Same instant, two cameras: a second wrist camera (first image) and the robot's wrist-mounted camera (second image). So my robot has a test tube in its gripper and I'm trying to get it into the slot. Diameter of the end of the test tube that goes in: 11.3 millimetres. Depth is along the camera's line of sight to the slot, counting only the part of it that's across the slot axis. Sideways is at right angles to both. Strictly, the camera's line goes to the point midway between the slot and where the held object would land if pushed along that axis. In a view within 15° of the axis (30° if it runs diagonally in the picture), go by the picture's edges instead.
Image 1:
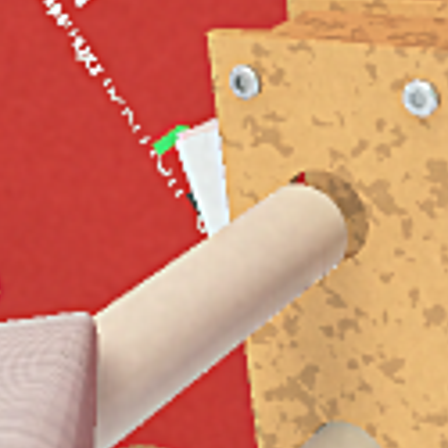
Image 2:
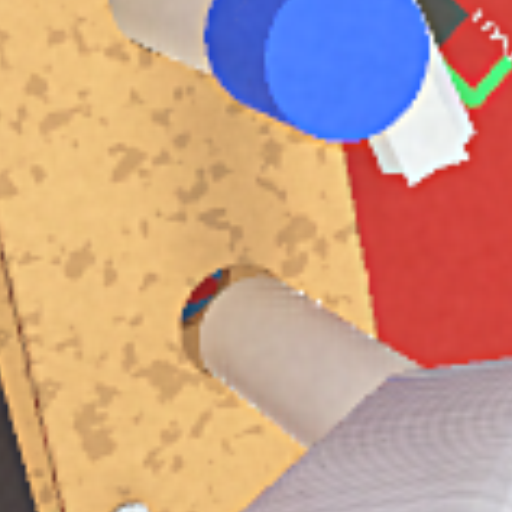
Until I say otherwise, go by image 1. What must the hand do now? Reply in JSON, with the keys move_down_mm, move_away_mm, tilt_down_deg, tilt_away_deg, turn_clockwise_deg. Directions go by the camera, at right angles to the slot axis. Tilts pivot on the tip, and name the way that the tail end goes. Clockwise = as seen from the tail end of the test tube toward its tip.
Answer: {"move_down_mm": 0.1, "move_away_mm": -0.1, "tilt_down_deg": 0, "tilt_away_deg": 0, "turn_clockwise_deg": 0}
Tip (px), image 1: [309, 225]
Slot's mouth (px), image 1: [324, 215]
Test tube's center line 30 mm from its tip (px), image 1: [159, 337]
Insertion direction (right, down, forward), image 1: [0.57, -0.31, 0.76]
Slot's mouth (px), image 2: [237, 321]
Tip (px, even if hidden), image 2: [250, 329]
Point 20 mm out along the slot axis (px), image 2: [316, 378]
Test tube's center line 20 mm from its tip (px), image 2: [333, 387]
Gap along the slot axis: 3 mm
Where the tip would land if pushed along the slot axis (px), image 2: [239, 321]
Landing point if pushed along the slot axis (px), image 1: [323, 215]
